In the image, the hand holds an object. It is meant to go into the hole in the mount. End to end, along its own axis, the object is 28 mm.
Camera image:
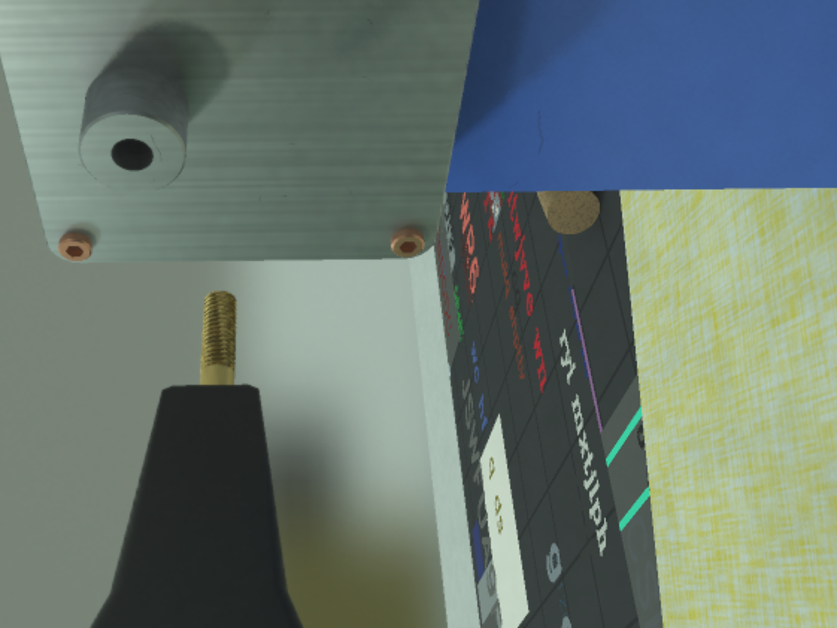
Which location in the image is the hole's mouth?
(132, 155)
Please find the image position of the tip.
(220, 300)
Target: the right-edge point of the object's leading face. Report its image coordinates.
(236, 301)
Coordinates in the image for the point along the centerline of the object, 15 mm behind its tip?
(217, 382)
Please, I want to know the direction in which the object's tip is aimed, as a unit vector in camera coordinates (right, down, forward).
[0.00, -0.80, 0.60]
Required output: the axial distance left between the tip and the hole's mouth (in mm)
20.3 mm
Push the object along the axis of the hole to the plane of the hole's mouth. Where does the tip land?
(222, 205)
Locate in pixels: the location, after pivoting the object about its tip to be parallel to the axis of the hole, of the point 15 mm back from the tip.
(218, 381)
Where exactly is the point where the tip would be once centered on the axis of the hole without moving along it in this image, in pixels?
(122, 251)
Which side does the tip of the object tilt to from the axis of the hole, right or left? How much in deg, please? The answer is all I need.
right, 1°
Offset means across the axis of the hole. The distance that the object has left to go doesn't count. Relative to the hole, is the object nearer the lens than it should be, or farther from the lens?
Farther
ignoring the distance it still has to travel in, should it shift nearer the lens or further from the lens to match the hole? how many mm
nearer the lens, 9.2 mm
